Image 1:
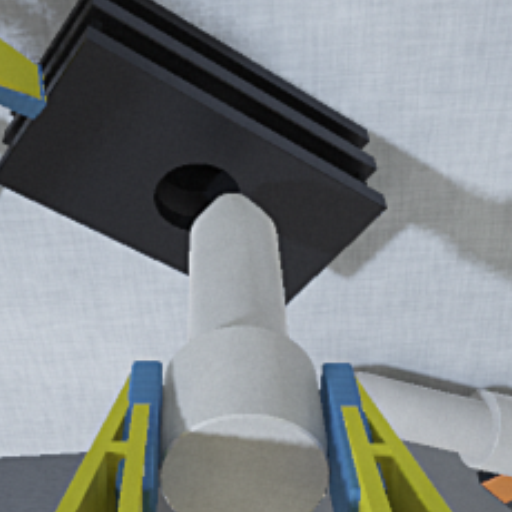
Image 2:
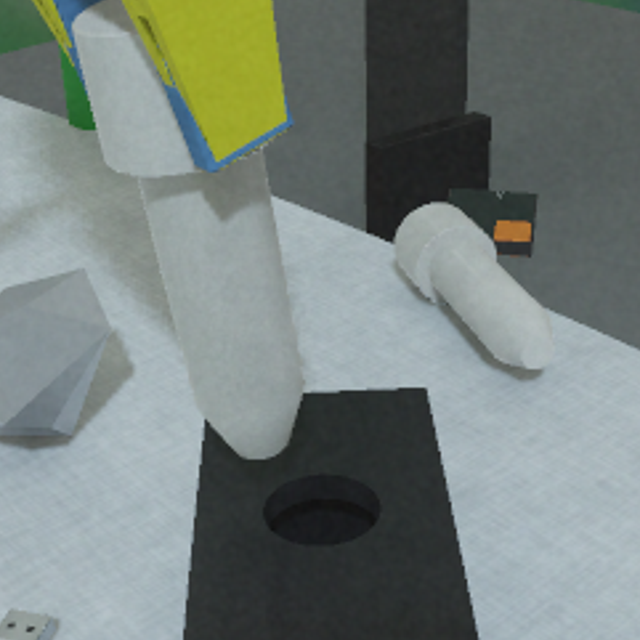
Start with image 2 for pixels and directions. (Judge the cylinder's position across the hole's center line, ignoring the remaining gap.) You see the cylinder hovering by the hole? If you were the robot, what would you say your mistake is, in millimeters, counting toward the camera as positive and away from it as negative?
-3.7 mm
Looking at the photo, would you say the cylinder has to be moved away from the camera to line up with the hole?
No
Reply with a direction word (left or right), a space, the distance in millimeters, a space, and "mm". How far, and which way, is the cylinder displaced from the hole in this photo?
left 11.6 mm
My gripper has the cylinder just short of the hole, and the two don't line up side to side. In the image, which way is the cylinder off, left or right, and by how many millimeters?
Left, 11.6 mm
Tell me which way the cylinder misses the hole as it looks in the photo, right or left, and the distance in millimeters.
Left, 11.6 millimeters
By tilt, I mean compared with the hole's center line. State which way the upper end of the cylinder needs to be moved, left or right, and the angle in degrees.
Right, 6 degrees
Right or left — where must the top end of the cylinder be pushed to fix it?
It must be pushed to the right.
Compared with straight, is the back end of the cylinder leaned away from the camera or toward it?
Toward the camera
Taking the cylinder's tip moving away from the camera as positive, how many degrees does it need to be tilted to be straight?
-5°
